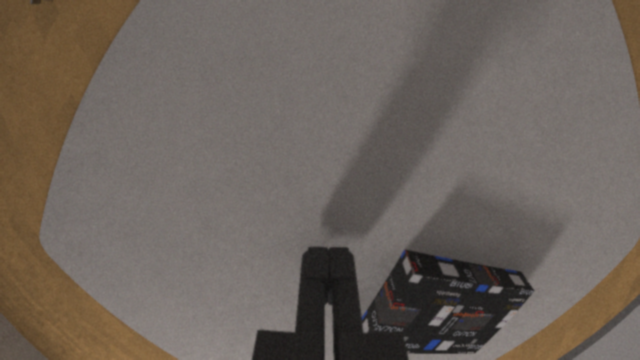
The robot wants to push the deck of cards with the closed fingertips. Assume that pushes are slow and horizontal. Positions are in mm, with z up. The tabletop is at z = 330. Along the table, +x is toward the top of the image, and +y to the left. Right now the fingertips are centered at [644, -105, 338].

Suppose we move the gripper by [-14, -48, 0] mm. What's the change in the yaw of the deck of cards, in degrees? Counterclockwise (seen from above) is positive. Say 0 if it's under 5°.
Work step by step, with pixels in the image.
The push goes from [327, 261] to [423, 278].
In the image, it goes mostly right.
The center of mass is at [448, 312].
The push's line passes above the center of mass.
Pushing right, above the center of mass, turns it clockwise.
Answer: -13

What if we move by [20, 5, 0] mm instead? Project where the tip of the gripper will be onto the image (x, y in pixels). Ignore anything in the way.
[316, 226]
